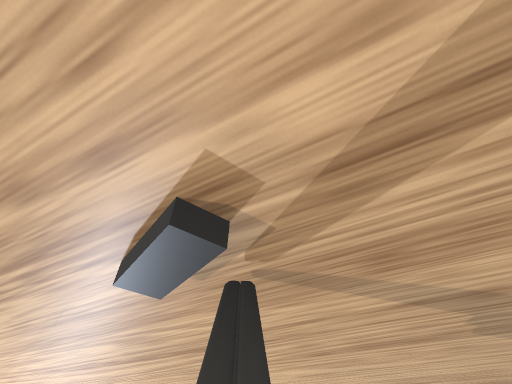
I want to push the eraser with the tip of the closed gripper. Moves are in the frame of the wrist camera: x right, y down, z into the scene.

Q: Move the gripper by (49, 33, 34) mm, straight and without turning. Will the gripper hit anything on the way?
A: No.
